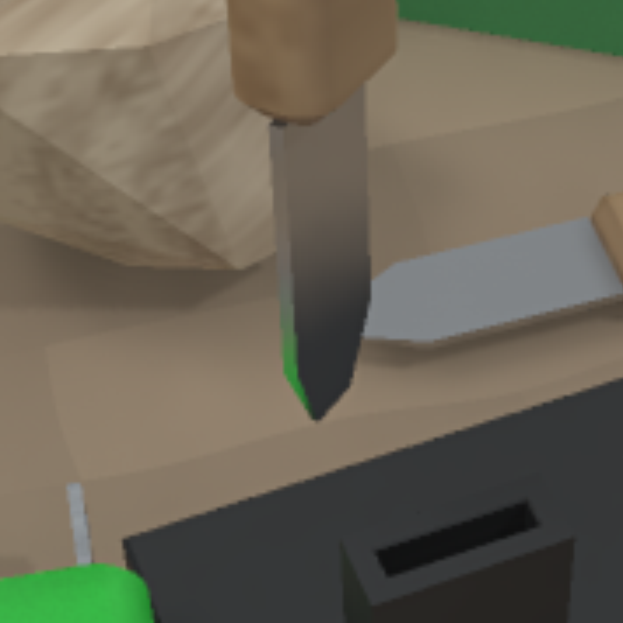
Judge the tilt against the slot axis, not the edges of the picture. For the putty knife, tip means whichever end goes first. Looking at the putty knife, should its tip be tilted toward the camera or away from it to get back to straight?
away

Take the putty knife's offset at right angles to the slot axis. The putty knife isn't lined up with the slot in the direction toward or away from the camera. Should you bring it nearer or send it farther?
Nearer

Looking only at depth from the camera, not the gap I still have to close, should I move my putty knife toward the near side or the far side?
Toward the near side.

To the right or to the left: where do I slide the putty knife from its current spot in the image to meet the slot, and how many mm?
To the right, 11.5 mm

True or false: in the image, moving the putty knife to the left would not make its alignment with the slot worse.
False

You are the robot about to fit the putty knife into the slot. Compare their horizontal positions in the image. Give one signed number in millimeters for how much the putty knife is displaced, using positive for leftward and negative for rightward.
+11.5 mm

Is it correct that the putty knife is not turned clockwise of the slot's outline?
Yes

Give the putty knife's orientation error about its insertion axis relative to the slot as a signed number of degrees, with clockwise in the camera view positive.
-40°
